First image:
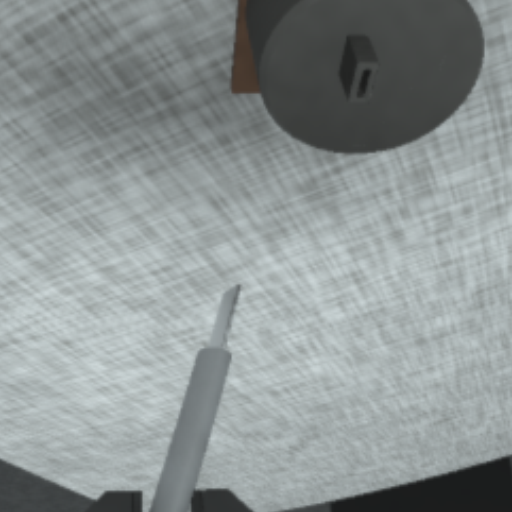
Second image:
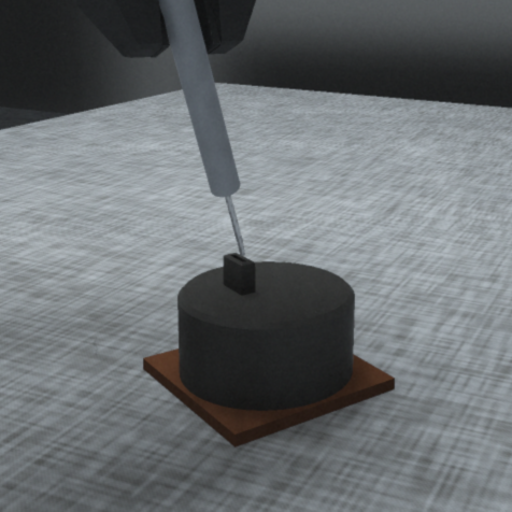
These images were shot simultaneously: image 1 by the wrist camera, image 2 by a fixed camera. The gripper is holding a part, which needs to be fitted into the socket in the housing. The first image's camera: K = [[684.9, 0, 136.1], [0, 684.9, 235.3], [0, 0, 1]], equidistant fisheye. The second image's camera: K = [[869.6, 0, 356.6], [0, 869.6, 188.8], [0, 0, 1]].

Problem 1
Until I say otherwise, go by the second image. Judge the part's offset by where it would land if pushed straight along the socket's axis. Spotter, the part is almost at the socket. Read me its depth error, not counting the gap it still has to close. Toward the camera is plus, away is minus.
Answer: +49.1 mm
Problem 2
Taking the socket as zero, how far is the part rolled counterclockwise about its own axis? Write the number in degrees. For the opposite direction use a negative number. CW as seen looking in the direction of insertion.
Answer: -28
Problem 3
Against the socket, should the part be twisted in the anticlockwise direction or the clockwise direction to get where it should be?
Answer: anticlockwise
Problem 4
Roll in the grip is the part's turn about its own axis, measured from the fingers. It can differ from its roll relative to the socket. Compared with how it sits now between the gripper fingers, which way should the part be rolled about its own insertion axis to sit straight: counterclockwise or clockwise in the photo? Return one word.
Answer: counterclockwise
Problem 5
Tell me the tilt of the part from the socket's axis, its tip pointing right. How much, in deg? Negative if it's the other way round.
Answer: 12
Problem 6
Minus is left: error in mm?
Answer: 0.7 mm
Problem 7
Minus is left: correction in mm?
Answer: -0.7 mm
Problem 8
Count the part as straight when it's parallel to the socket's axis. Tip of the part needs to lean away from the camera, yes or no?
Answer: No
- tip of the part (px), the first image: (232, 289)
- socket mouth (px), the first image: (363, 84)
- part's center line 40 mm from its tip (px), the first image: (183, 460)
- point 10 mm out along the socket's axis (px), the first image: (376, 118)
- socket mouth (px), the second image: (239, 257)
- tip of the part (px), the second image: (241, 248)
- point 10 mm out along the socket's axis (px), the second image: (238, 224)
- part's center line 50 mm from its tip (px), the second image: (186, 41)
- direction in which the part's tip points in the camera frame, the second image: [0.16, 0.86, 0.48]
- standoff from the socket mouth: 19.3 mm
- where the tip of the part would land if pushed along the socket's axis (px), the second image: (242, 327)
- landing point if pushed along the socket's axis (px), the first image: (225, 221)
